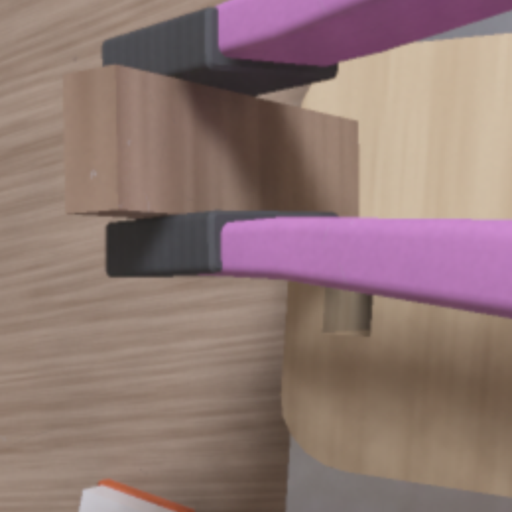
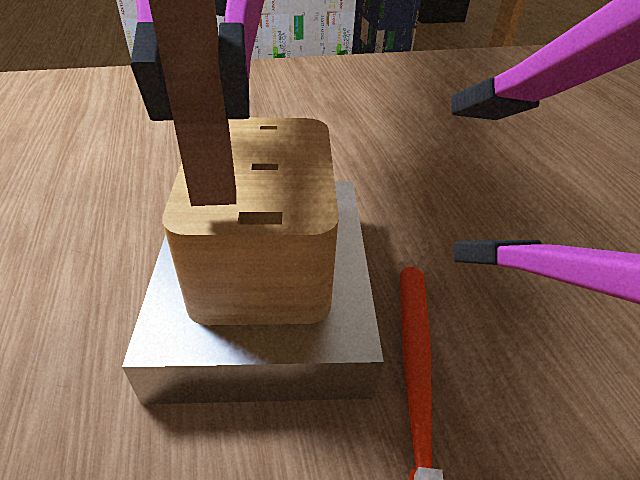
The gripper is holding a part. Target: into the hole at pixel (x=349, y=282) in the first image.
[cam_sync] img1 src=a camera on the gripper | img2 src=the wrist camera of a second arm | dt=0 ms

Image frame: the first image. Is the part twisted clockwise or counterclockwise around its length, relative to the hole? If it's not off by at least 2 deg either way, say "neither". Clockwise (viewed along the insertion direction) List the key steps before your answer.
Across its tip, its midline runs from (335, 123) to (336, 229)
Matched to the hole, that would run from (339, 123) to (332, 229)
So it's rolled about 4° counterclockwise
So: counterclockwise
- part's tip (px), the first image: (336, 176)
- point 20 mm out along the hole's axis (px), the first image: (294, 283)
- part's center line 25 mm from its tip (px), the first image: (261, 165)
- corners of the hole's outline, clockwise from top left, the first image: (328, 229), (377, 230), (370, 336), (322, 333)
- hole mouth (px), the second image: (260, 218)
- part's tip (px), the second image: (214, 199)
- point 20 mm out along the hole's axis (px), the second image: (256, 172)
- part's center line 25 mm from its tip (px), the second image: (204, 136)
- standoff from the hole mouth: 8.3 mm
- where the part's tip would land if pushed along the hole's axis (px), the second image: (217, 217)
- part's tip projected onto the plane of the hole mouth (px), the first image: (357, 179)
